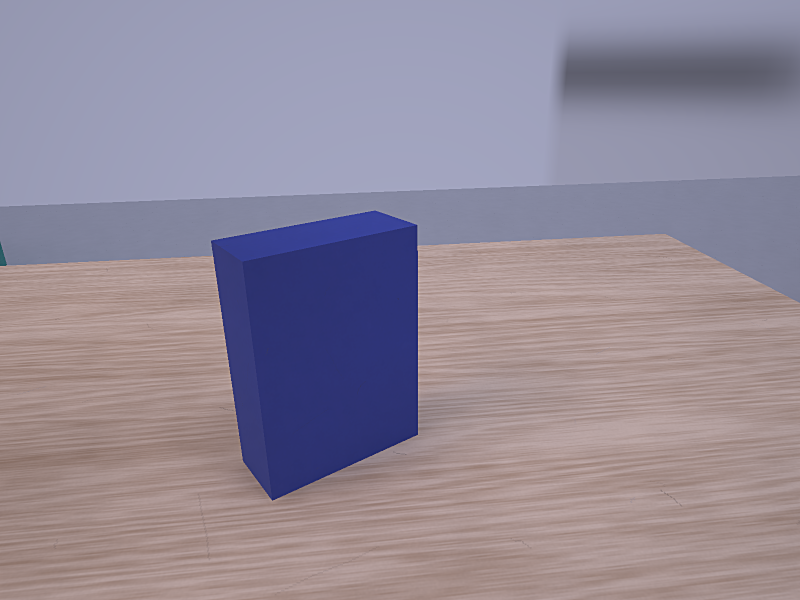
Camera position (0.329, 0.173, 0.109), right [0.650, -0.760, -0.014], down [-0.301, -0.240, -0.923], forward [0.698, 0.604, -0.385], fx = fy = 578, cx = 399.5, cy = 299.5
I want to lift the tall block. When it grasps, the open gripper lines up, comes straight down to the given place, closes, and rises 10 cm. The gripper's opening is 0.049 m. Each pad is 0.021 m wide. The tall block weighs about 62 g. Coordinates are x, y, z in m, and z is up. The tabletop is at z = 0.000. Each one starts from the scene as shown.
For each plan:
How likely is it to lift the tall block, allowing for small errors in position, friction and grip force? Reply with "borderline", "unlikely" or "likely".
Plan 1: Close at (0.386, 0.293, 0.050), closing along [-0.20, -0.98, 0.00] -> unlikely
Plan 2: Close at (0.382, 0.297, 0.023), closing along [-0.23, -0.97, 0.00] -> unlikely
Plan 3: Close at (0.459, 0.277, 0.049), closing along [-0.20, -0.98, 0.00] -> borderline
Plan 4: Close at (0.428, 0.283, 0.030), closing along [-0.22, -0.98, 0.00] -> likely
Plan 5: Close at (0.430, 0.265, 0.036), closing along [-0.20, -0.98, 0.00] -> unlikely
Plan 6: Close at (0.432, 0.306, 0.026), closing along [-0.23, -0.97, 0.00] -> unlikely
